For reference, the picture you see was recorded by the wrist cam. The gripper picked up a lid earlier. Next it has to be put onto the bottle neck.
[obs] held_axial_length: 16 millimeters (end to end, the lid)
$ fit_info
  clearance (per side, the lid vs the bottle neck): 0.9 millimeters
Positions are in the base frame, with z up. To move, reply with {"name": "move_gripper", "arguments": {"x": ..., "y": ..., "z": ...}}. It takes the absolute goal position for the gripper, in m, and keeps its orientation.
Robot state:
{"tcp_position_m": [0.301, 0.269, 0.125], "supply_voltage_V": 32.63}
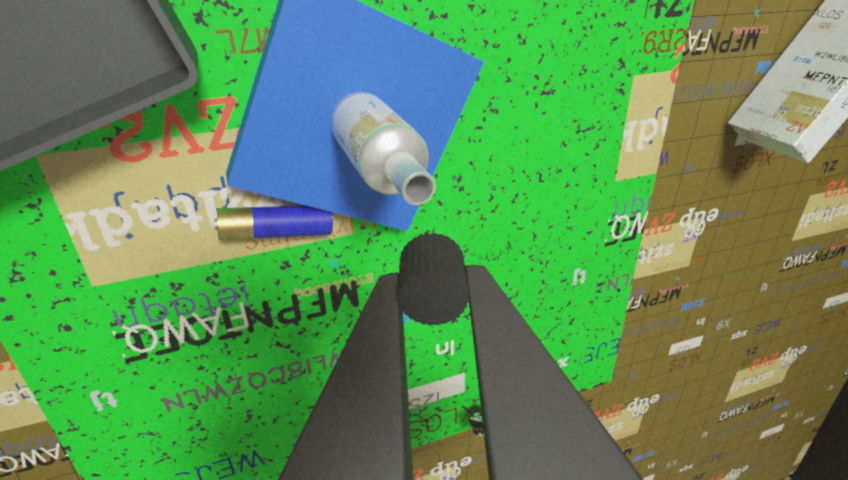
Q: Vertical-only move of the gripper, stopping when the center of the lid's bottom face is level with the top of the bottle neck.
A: {"name": "move_gripper", "arguments": {"x": 0.301, "y": 0.269, "z": 0.095}}
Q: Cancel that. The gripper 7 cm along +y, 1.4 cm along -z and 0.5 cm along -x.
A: {"name": "move_gripper", "arguments": {"x": 0.296, "y": 0.339, "z": 0.111}}
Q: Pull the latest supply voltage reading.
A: 32.63 V
